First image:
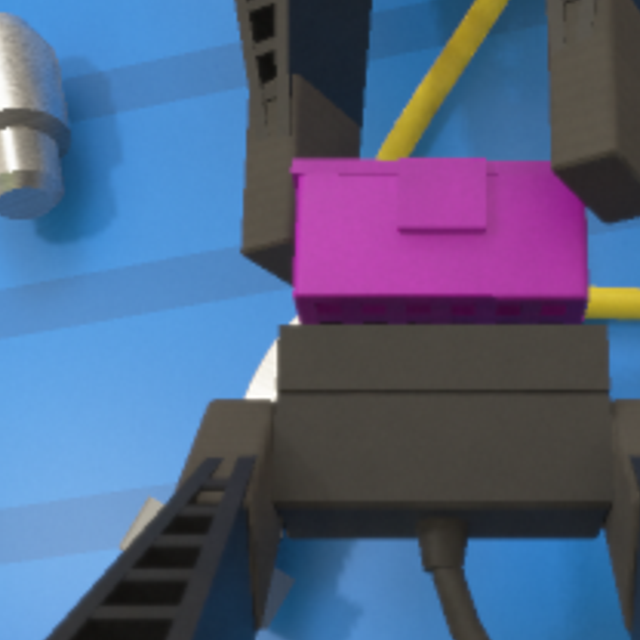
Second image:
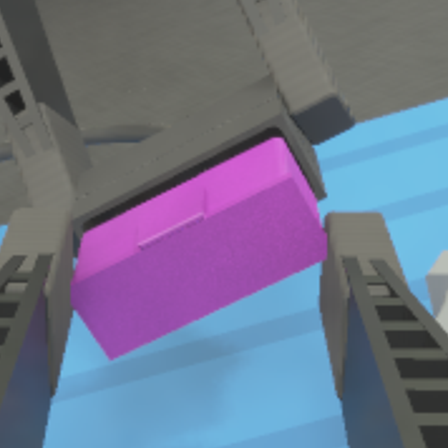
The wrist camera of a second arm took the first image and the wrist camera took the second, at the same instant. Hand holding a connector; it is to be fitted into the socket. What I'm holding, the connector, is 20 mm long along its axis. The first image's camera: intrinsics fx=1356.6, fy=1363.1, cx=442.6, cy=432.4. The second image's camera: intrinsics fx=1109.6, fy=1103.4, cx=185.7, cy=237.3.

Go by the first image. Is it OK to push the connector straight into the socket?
Yes. It's lined up and straight, so push it straight in.
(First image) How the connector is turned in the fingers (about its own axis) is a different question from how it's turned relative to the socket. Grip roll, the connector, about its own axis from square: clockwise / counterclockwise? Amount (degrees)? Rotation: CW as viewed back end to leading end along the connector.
29° counterclockwise
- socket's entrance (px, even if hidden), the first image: (443, 350)
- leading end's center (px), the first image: (441, 318)
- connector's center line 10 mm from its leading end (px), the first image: (441, 251)
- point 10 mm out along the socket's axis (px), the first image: (443, 282)
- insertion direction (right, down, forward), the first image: [0.00, 0.95, -0.32]
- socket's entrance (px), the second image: (196, 209)
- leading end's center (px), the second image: (198, 219)
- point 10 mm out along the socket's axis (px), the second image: (196, 234)
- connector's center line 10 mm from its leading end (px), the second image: (197, 245)
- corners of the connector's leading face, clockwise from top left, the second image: (79, 235), (280, 133), (318, 203), (121, 299)
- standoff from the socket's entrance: 4.6 mm
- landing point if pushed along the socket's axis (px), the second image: (198, 208)
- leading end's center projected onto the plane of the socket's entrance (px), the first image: (441, 350)
